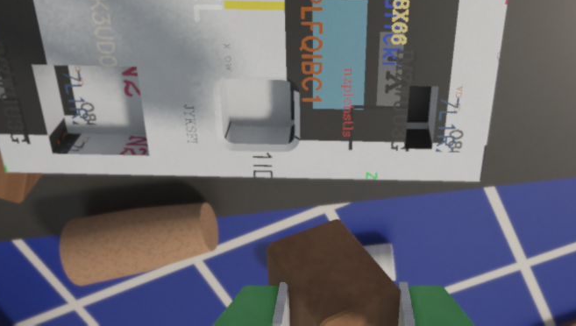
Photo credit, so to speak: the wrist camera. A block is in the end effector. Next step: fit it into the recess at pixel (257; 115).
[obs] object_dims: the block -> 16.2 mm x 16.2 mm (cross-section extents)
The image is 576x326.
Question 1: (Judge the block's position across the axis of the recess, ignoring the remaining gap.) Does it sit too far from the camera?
Yes.
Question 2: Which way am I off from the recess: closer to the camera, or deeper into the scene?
Deeper into the scene.
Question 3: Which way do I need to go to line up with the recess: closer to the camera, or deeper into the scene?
Closer to the camera.
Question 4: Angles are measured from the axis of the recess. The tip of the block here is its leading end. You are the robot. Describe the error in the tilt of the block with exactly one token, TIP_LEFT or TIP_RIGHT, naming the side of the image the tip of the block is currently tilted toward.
TIP_LEFT
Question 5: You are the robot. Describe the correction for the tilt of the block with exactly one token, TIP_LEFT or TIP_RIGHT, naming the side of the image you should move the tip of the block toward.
TIP_RIGHT
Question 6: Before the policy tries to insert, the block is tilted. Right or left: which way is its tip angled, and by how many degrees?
Left, 30 degrees
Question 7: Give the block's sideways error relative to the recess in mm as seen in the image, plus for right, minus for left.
+15.7 mm
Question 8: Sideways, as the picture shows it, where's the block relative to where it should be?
Too far right
